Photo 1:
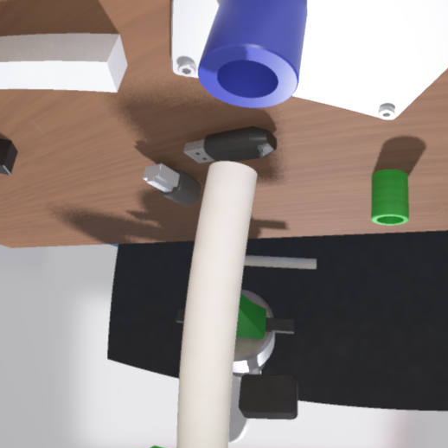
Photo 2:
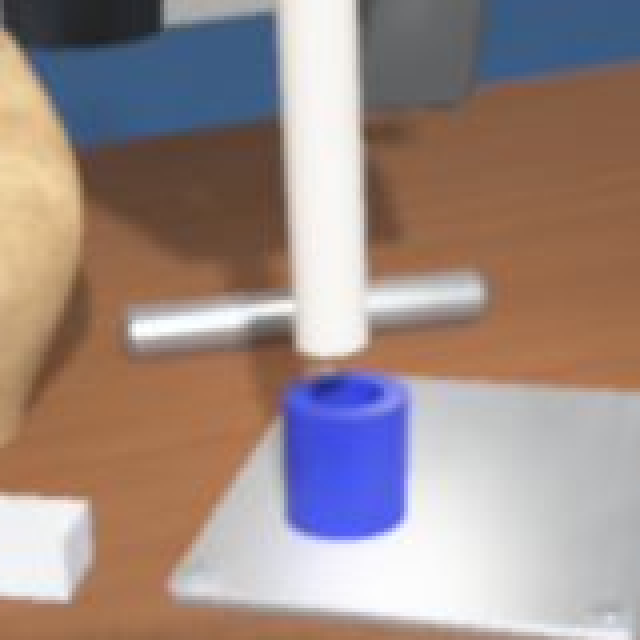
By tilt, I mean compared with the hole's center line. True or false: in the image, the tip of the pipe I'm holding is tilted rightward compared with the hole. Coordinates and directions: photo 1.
True
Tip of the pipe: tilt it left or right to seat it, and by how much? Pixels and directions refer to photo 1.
Left by 2.2°
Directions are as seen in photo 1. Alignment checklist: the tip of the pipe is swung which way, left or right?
right
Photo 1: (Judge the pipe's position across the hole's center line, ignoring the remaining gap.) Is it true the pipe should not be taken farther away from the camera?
Yes
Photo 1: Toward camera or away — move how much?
15.4 mm toward the camera.
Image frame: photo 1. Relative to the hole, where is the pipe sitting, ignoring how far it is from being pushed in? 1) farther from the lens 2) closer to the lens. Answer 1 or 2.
1
